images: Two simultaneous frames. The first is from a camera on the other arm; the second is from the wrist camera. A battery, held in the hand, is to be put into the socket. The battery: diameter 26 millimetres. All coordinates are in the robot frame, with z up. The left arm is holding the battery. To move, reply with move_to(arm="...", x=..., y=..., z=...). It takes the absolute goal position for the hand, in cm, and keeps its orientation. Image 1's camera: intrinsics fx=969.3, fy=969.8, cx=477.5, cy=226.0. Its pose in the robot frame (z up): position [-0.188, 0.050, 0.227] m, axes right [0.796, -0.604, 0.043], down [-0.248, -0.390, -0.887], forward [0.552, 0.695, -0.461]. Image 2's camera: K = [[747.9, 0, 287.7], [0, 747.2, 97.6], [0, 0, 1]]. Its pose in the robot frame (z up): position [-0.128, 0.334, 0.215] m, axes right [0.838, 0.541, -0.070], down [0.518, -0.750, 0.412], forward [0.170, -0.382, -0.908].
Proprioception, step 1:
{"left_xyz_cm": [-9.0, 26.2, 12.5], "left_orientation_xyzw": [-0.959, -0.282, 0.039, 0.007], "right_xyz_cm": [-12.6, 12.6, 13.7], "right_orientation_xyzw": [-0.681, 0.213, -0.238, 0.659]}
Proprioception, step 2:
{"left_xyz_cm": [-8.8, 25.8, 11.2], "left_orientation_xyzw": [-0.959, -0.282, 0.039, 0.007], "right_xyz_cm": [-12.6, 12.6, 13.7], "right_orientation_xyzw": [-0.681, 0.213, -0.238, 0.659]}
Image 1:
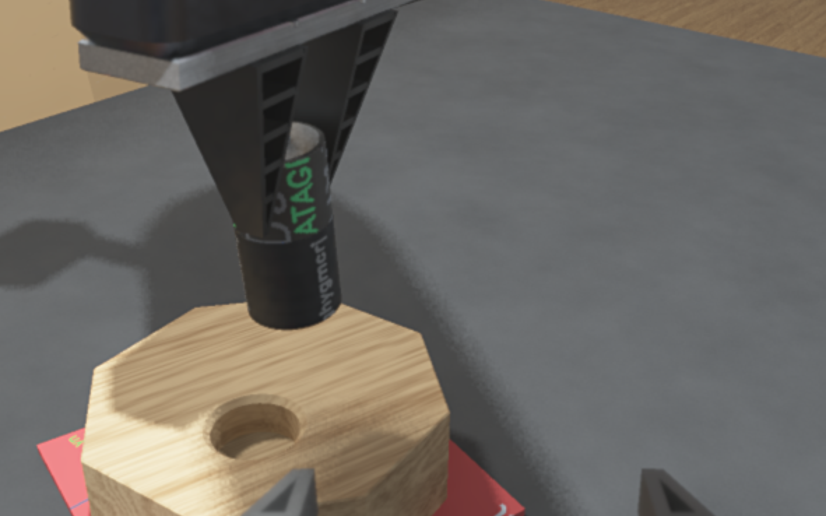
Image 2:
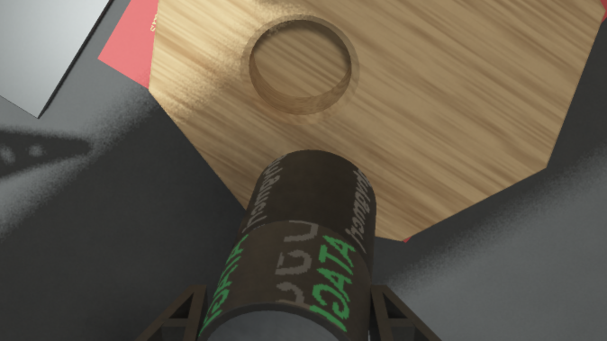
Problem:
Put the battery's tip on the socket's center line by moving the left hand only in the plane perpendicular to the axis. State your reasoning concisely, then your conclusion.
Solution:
Now at [-8.8, 25.8, 11.2]
Move by [-1.1, 0.7, 0.0]
x: -8.8 - 1.1 = -9.9
y: 25.8 + 0.7 = 26.5
z: 11.2 + 0.0 = 11.2
=> move_to(arm="left", x=-9.9, y=26.5, z=11.2)

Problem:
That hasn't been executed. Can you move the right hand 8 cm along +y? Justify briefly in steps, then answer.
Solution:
Now at [-12.6, 12.6, 13.7]
Move by [0.0, 8.0, 0.0]
x: -12.6 + 0.0 = -12.6
y: 12.6 + 8.0 = 20.6
z: 13.7 + 0.0 = 13.7
=> move_to(arm="right", x=-12.6, y=20.6, z=13.7)
